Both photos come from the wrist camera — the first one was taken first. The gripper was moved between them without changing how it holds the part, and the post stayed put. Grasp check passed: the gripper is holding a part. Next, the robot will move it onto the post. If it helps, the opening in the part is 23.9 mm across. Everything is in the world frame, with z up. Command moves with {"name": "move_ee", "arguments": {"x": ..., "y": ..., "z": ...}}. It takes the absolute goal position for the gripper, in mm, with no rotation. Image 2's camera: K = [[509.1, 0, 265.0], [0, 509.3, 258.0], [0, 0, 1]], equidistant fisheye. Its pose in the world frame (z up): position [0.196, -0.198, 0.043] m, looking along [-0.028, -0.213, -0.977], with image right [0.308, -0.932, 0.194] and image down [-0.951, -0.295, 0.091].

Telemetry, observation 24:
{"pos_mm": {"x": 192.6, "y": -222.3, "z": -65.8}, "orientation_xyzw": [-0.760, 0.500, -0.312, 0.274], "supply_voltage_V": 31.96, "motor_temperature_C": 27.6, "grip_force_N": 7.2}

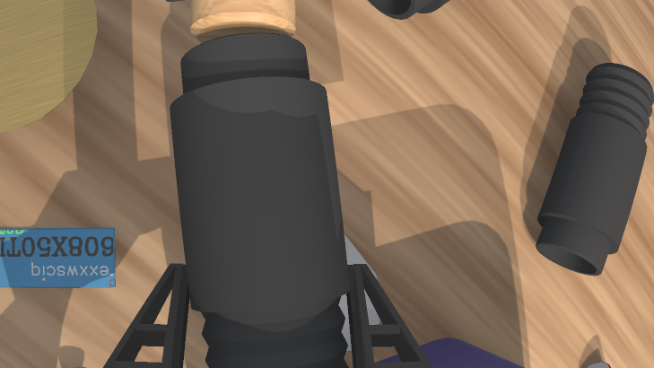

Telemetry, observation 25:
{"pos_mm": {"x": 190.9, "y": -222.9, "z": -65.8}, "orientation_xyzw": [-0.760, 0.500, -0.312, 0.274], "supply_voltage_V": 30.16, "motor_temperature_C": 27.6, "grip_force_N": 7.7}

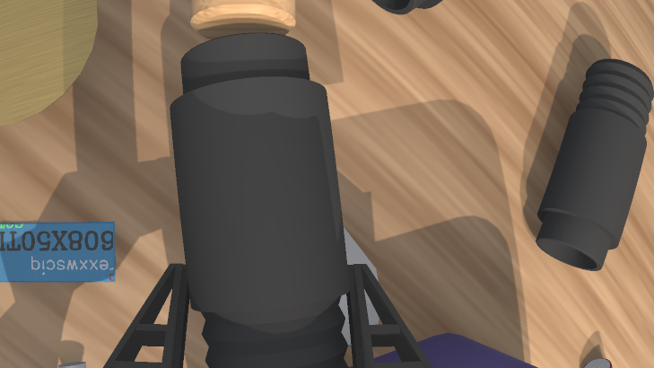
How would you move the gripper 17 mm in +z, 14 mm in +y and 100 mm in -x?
{"name": "move_ee", "arguments": {"x": 90.9, "y": -208.9, "z": -48.8}}
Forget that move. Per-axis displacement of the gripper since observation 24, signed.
{"x": -1.7, "y": -0.6, "z": 0.0}
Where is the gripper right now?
{"x": 190.9, "y": -222.9, "z": -65.8}
